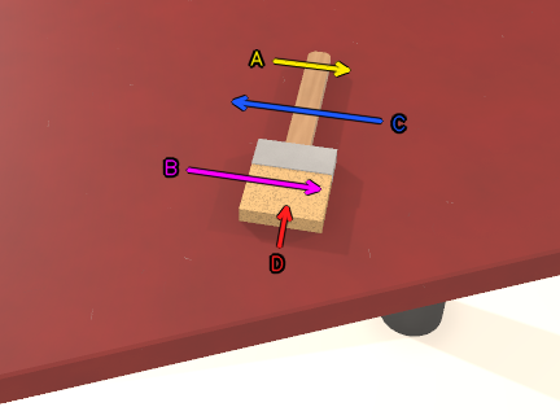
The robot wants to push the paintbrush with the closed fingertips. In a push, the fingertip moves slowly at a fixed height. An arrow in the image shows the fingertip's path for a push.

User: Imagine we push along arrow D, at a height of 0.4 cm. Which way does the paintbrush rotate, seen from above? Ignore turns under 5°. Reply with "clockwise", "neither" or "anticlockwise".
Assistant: neither
